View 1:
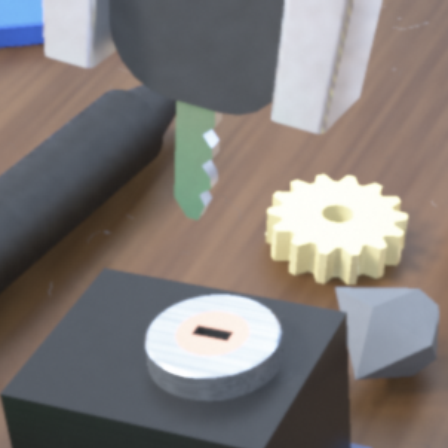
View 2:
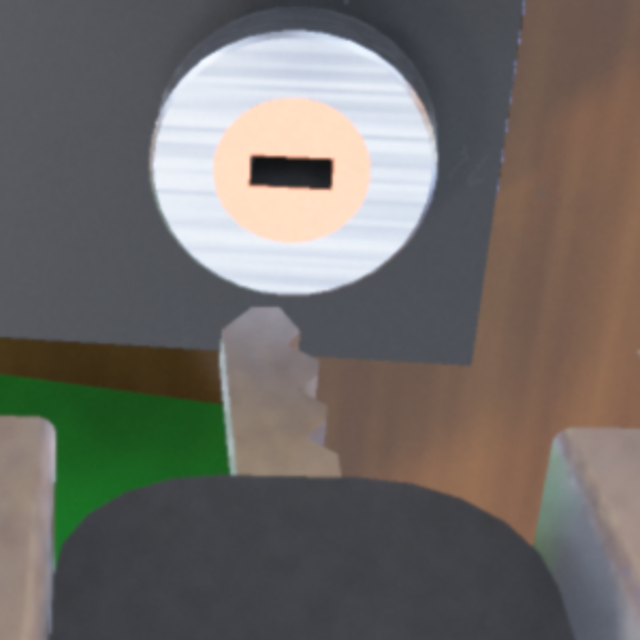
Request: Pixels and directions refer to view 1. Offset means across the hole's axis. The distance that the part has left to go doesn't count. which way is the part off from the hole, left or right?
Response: left
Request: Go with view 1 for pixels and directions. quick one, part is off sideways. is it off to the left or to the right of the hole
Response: to the left
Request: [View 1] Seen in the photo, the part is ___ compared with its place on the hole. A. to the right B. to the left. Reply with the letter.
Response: B
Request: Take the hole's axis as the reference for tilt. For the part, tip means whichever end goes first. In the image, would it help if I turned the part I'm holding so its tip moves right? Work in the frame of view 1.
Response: Yes
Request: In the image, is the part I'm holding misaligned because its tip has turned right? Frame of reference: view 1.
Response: No
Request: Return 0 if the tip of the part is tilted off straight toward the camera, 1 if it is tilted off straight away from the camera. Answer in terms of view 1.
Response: 1
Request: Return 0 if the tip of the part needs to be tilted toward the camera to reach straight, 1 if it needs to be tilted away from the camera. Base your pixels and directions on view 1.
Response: 0
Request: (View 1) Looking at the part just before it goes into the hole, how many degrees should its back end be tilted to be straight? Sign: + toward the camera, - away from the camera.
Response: -4°
